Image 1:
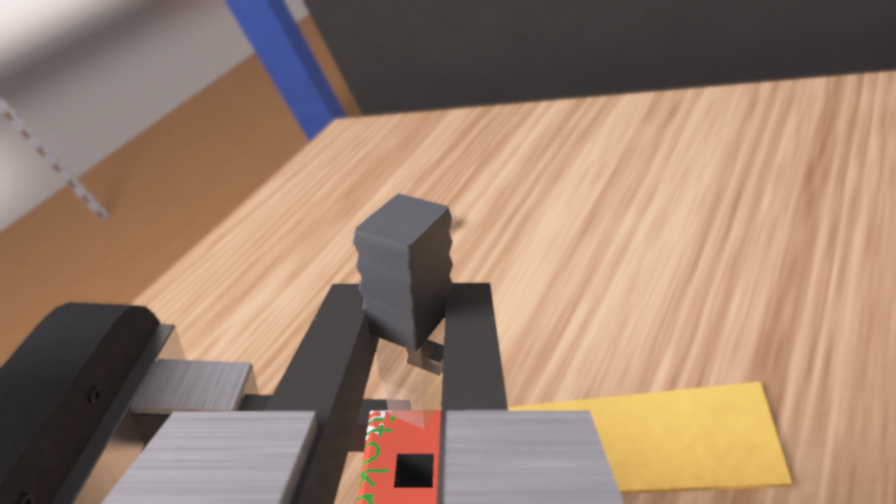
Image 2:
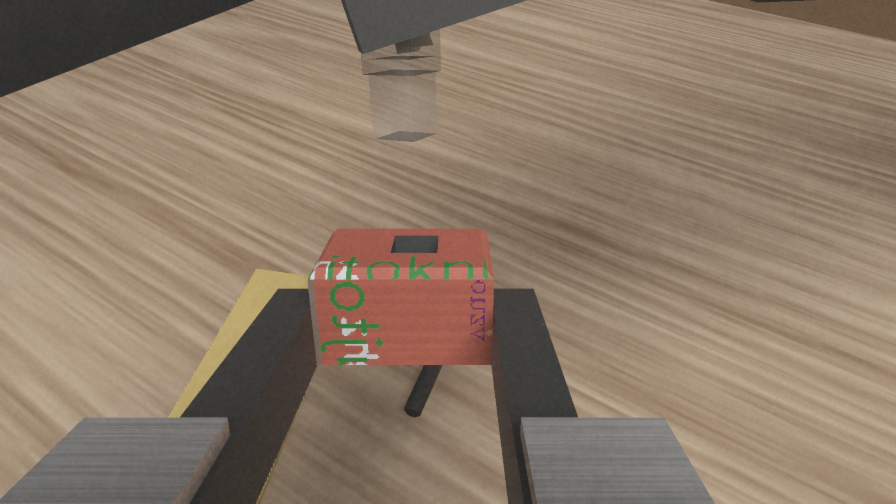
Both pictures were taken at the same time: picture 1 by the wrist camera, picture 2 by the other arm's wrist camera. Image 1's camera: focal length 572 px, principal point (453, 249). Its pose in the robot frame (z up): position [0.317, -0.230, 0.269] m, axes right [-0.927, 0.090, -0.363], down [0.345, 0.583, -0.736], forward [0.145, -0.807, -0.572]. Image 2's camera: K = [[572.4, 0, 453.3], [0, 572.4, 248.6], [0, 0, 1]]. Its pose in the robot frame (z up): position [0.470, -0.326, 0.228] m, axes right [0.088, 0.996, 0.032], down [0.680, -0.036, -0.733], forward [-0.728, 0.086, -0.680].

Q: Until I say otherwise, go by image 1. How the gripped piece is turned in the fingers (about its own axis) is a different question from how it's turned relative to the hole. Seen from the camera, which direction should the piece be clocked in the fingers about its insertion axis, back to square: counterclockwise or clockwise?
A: counterclockwise
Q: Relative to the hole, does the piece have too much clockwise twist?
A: Yes.
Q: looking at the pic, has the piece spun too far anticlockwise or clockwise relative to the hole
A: clockwise
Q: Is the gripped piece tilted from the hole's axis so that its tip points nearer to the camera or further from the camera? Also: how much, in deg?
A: nearer, 1.4°
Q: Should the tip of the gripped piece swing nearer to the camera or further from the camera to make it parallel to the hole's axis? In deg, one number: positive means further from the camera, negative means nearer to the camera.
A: 1.4
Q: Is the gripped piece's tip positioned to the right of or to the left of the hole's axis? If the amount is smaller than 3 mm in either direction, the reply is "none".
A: none
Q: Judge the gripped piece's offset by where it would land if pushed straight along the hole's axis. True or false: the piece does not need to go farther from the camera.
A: True
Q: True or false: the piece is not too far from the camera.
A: False
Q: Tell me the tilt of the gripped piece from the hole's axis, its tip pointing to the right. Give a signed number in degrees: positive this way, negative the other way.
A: -0.7
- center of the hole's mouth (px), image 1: (414, 470)
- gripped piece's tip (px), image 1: (416, 407)
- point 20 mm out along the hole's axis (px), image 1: (409, 424)
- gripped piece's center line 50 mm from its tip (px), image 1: (405, 243)
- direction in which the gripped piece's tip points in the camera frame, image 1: [0.01, 0.82, 0.57]
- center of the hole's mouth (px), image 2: (415, 243)
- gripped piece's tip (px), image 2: (406, 136)
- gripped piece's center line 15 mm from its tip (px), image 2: (402, 64)
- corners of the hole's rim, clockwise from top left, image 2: (394, 235), (438, 235), (437, 252), (390, 252)
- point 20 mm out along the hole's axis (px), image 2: (413, 159)
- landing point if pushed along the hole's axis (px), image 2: (409, 240)
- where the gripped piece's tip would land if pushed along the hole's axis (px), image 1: (421, 465)
